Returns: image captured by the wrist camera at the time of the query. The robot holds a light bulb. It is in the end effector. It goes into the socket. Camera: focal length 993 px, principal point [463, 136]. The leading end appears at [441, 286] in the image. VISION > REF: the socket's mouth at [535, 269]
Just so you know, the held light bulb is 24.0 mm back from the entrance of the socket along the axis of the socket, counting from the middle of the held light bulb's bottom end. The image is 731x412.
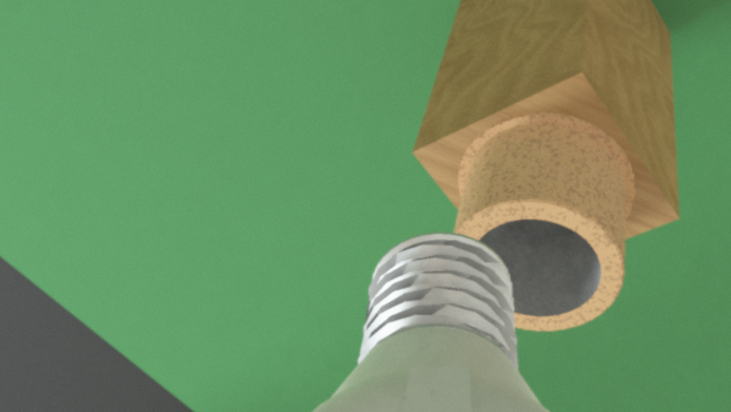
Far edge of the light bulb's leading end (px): [435, 336]
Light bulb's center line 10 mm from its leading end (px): [440, 323]
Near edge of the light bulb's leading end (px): [448, 233]
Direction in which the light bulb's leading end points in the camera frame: [0.01, -0.50, 0.87]
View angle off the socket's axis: 43°
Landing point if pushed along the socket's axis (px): [461, 202]
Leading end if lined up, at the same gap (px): [524, 357]

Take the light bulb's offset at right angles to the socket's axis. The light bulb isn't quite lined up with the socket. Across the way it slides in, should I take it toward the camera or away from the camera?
away

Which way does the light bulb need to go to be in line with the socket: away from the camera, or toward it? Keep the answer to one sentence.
It needs to go away from the camera.

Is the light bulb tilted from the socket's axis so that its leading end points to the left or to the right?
Left

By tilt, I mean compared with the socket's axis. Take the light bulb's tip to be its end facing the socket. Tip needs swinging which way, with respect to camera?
Toward the camera.

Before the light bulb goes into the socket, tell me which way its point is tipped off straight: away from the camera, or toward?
Away

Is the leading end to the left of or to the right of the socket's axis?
Left
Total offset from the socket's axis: 22.1 mm
